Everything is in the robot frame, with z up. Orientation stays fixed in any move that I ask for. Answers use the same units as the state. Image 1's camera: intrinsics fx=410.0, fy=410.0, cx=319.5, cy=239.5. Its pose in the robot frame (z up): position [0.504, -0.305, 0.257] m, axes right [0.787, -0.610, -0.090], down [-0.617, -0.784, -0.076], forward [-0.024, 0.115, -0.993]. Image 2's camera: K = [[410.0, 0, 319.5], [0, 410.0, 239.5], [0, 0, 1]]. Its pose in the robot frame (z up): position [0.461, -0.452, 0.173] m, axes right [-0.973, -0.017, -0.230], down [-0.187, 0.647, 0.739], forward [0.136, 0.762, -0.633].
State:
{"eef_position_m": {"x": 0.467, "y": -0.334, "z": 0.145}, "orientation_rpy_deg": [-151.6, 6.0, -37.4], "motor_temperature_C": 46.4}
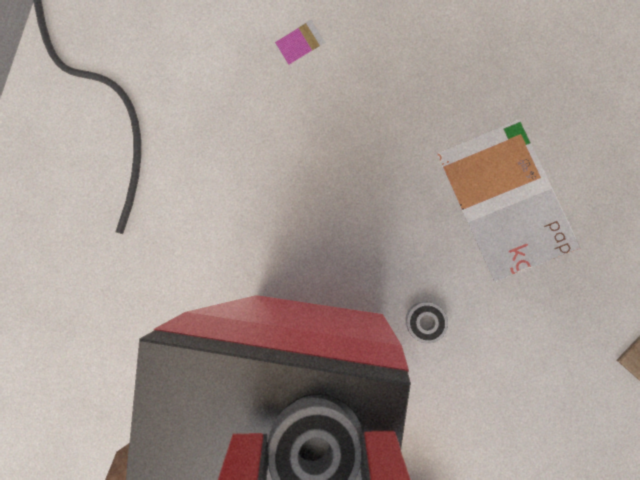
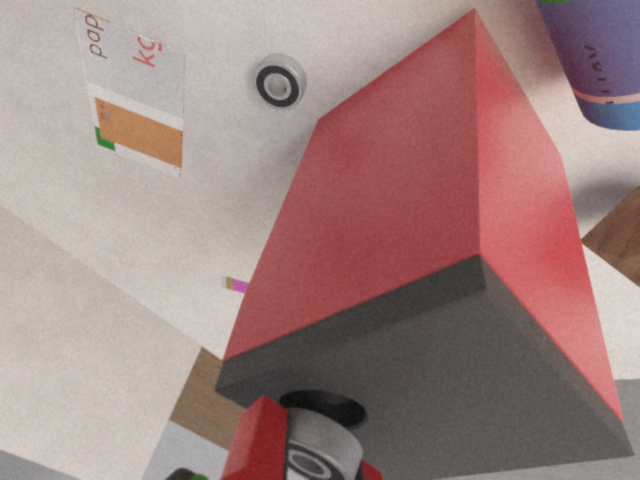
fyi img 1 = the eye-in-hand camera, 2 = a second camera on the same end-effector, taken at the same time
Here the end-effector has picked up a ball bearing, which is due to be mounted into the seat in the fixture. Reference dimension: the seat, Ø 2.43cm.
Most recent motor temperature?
46.4 C

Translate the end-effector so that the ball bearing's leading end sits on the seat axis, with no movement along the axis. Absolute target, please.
{"x": 0.467, "y": -0.336, "z": 0.145}

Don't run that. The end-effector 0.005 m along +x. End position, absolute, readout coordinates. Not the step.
{"x": 0.472, "y": -0.334, "z": 0.145}
